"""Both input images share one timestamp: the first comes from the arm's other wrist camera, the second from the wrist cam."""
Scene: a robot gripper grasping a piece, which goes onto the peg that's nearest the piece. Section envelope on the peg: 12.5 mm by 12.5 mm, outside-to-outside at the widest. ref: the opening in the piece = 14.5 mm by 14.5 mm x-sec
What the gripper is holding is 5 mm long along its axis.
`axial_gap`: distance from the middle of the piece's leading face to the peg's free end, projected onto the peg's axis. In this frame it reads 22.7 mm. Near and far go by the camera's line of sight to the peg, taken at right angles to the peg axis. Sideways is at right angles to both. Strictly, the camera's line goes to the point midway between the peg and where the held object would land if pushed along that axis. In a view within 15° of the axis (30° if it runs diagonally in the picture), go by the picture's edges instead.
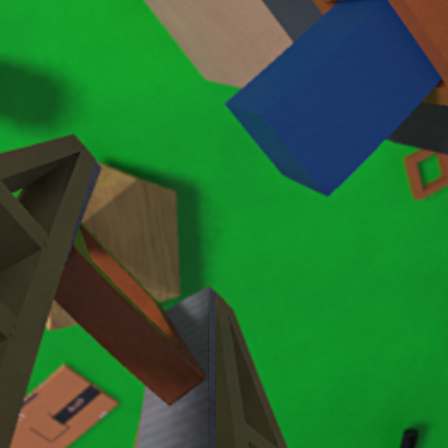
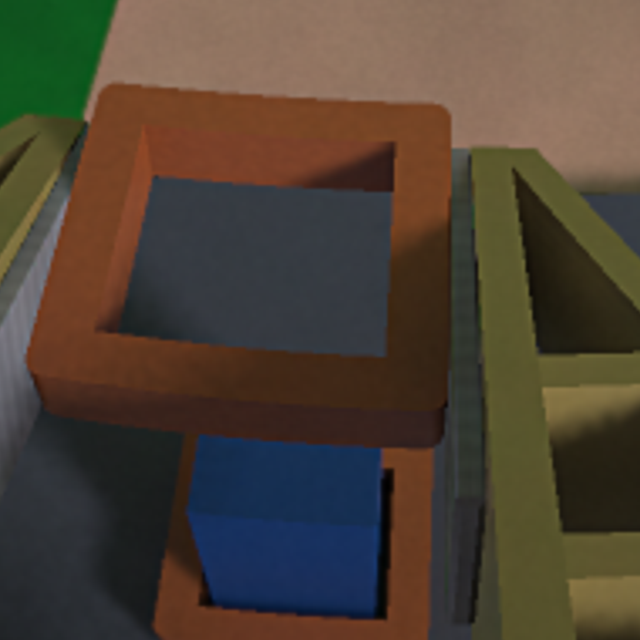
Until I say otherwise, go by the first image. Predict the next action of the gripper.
Shift the piece 1 mm toward the top of the picture. Then slide it straight on.

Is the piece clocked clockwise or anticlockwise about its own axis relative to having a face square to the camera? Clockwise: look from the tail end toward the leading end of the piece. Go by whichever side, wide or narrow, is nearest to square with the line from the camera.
clockwise
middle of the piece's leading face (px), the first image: (125, 282)
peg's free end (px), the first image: (273, 148)
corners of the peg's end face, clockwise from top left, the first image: (224, 103), (262, 115), (328, 197), (282, 175)
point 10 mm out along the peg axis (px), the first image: (208, 206)
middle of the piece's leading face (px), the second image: (259, 283)
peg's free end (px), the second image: (288, 444)
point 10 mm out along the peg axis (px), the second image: (282, 380)
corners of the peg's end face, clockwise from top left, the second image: (209, 364), (384, 376), (376, 527), (186, 511)
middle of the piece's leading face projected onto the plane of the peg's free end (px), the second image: (278, 448)
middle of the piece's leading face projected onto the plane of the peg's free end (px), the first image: (278, 153)
